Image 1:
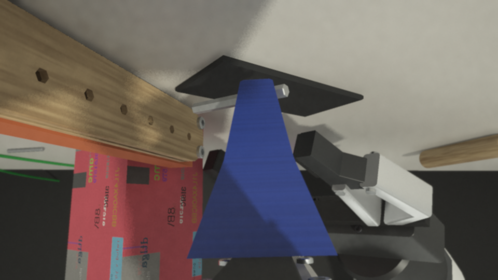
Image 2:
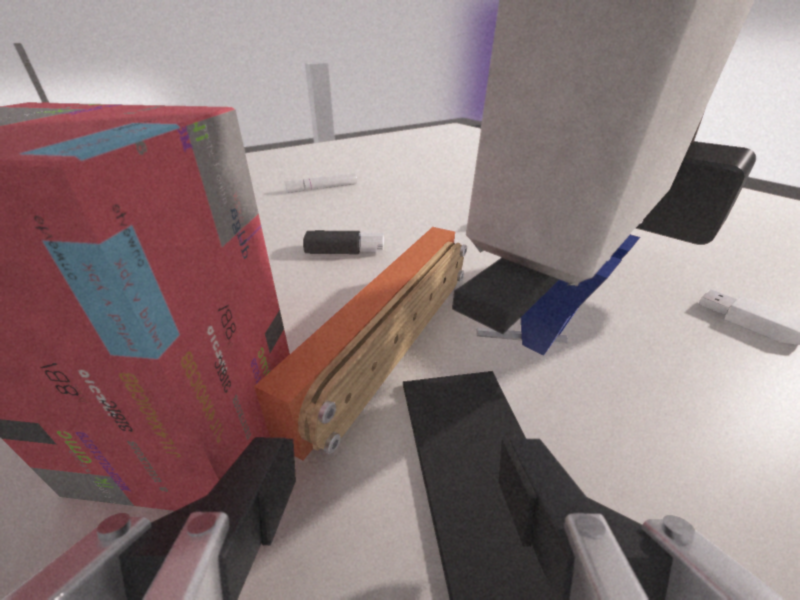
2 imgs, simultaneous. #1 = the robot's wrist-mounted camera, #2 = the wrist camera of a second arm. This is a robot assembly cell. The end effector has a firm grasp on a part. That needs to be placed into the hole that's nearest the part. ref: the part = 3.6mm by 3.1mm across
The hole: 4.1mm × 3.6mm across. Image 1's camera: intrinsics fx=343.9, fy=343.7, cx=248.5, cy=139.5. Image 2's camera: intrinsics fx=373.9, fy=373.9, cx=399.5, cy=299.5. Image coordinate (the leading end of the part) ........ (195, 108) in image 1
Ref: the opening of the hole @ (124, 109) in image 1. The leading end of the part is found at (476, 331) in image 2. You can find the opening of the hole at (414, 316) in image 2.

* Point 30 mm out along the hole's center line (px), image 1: (203, 100)
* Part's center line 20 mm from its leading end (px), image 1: (245, 98)
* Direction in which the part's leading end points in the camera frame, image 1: [-0.81, 0.10, 0.57]
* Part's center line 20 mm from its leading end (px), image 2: (529, 336)
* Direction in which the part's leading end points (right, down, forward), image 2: [-0.99, -0.08, 0.15]
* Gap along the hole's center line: 26.9 mm
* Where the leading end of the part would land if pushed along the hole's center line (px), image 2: (414, 312)
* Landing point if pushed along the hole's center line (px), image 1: (123, 116)

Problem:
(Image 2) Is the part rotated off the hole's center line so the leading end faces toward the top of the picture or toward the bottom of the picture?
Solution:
Down

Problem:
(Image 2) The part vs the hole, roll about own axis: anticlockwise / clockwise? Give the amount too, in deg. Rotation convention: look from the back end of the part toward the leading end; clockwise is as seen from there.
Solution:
Can't tell exactly from this view: probably between 24 degrees clockwise and 4 degrees anticlockwise. I'd look again from closer, or from another side.

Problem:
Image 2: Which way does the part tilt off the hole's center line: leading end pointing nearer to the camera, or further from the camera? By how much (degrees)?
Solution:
13 degrees nearer

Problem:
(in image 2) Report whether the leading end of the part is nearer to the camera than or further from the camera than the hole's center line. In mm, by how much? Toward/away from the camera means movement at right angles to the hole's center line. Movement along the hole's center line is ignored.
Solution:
1.7 mm nearer

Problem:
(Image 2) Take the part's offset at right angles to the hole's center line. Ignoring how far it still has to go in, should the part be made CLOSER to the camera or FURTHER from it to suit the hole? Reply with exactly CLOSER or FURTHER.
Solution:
FURTHER

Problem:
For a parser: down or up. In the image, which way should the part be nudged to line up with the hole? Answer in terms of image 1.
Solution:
up
